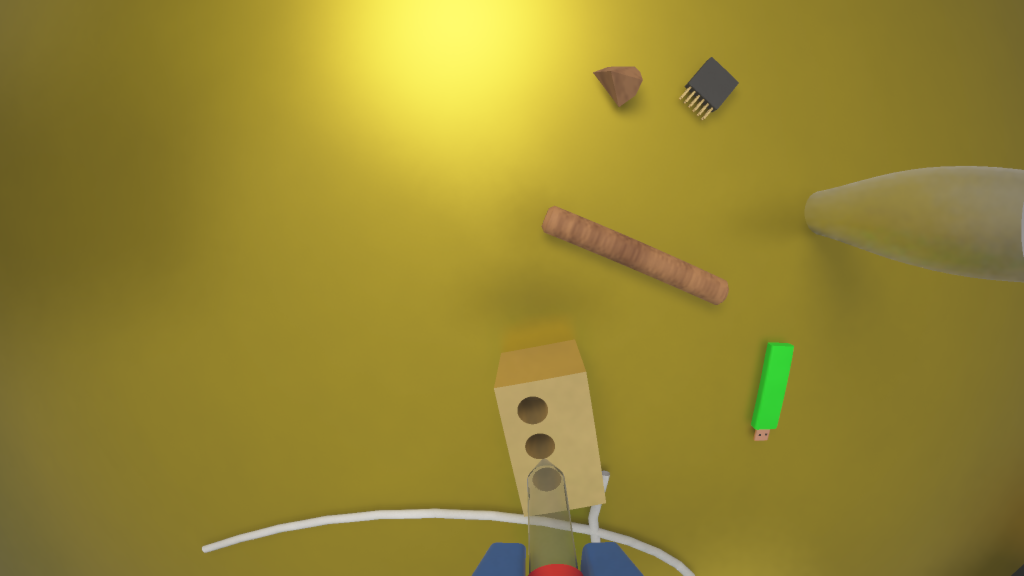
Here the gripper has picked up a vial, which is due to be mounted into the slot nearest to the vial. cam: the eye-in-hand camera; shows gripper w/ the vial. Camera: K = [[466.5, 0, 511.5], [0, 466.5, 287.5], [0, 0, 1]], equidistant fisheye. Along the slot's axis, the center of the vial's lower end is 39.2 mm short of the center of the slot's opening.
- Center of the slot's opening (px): (532, 410)
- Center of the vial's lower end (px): (544, 462)
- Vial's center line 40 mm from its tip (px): (553, 569)
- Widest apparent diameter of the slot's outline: 31 px
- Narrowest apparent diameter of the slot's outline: 28 px
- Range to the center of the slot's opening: 16.3 cm
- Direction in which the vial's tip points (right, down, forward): [0.01, -0.21, 0.98]
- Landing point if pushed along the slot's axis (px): (541, 404)
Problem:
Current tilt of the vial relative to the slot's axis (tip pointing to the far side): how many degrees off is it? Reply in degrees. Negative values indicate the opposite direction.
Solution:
-3
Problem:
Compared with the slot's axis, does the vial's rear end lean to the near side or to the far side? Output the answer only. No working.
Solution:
Far side
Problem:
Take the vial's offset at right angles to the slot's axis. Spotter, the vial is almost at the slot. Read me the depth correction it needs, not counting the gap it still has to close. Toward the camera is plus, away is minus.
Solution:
-2 mm
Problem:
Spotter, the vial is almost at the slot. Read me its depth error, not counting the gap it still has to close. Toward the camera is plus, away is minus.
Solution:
+2 mm
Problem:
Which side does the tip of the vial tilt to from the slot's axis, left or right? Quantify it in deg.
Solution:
Left, 1 degree
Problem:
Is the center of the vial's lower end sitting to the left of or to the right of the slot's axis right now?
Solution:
Right
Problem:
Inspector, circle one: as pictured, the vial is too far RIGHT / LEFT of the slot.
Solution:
Right
